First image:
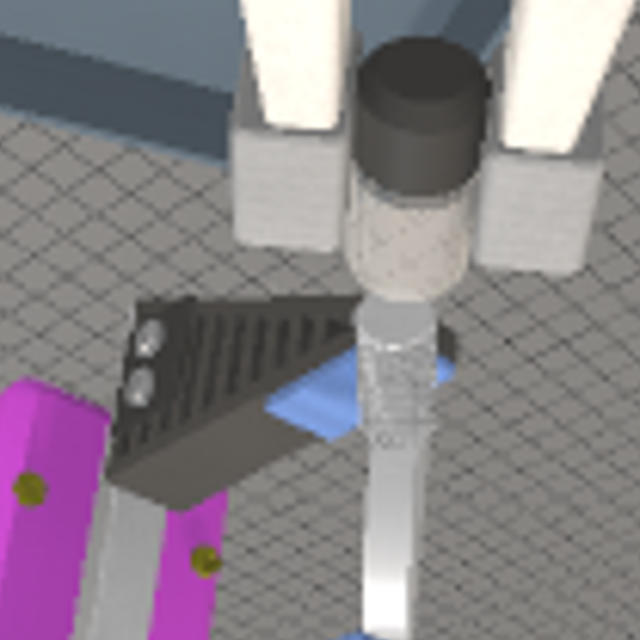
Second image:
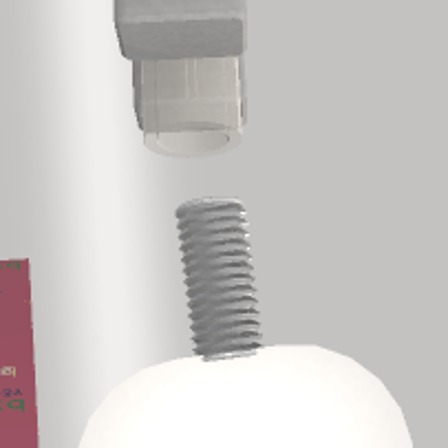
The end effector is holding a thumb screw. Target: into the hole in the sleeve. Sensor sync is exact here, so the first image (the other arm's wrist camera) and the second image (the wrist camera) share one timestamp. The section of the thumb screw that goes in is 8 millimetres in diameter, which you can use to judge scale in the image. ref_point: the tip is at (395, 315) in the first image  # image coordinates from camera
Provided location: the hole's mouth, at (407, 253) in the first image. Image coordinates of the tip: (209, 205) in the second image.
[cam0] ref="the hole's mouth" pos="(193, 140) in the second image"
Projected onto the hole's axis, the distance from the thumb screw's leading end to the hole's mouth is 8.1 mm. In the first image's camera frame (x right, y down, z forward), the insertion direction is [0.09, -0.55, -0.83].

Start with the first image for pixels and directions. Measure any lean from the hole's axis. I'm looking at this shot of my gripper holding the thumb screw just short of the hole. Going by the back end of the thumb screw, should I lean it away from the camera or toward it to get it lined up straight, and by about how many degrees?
Away from the camera, 4.5°
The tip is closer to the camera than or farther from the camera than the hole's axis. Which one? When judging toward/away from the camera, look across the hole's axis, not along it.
closer
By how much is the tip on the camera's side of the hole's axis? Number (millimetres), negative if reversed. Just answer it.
1.5
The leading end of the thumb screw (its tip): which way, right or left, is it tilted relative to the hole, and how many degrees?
Left, 4.0°
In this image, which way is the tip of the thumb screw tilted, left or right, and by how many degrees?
Left, 4.0 degrees
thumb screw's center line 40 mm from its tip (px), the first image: (399, 539)
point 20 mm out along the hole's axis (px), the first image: (396, 371)
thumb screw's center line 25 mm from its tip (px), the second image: (239, 429)
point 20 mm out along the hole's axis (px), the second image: (200, 311)
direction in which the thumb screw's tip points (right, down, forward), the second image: [-0.13, -0.97, 0.19]
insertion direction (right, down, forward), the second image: [-0.06, -0.96, 0.26]
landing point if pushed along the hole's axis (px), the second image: (206, 137)
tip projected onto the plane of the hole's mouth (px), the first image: (399, 265)
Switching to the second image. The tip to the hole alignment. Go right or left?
left
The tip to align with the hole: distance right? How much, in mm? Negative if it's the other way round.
-1.5
